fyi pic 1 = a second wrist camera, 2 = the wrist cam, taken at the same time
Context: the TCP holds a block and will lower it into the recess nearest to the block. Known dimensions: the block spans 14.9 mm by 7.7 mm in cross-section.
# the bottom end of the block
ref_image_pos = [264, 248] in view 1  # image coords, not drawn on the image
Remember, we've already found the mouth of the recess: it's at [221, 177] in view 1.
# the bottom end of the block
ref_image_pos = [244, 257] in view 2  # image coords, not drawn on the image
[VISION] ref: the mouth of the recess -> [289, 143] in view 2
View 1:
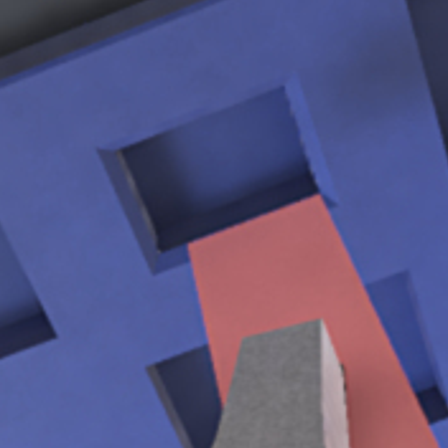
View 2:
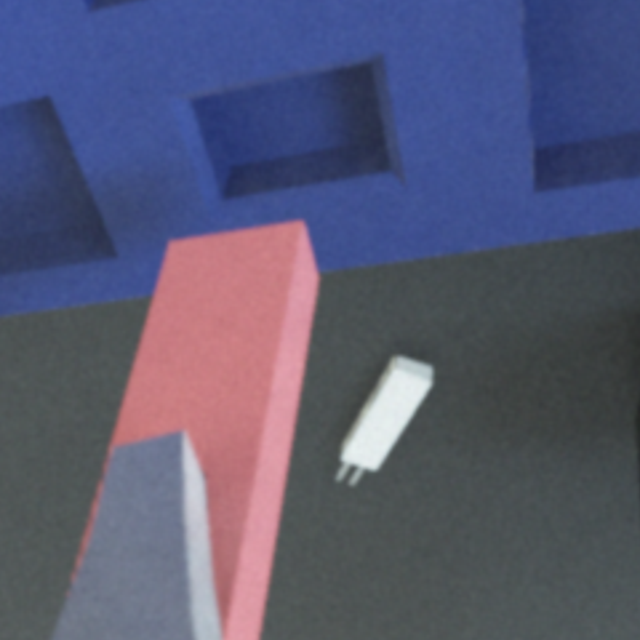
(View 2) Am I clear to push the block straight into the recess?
Yes. It's lined up and straight, so push it straight in.
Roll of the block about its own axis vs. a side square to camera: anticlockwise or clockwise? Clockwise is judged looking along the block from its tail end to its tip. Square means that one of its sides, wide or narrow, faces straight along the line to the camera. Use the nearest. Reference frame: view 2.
anticlockwise
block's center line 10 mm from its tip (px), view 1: [278, 289]
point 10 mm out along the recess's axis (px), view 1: [230, 208]
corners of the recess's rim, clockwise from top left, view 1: [114, 155], [286, 89], [323, 198], [160, 259]
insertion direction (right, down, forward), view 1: [-0.14, -0.55, 0.82]
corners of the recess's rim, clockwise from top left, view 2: [186, 107], [369, 69], [390, 179], [220, 208]
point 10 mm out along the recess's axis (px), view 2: [279, 194]
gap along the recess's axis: 22 mm
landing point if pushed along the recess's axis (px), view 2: [270, 141]
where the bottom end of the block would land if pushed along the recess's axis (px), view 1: [239, 176]
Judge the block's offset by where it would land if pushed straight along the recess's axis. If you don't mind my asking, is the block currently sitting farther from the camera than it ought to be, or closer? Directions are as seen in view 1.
farther
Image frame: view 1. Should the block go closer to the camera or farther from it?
Closer
